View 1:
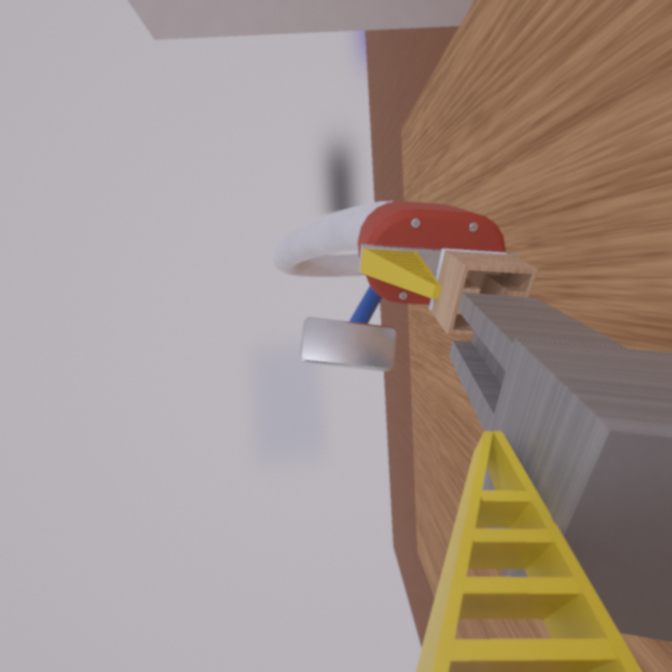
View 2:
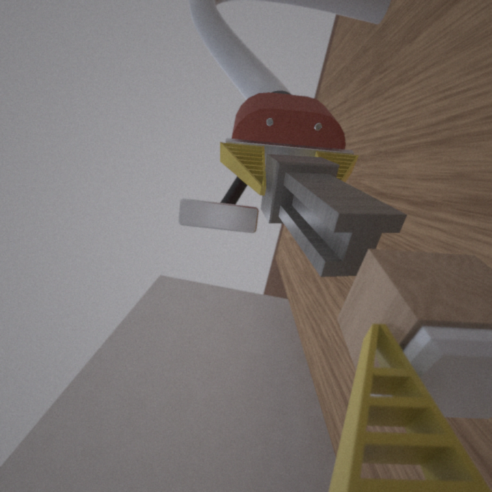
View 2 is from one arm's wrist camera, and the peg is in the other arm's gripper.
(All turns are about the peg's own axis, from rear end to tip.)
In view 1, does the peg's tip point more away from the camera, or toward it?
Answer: Away
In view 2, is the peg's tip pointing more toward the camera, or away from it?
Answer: Toward
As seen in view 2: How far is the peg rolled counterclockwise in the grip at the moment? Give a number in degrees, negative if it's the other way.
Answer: 0
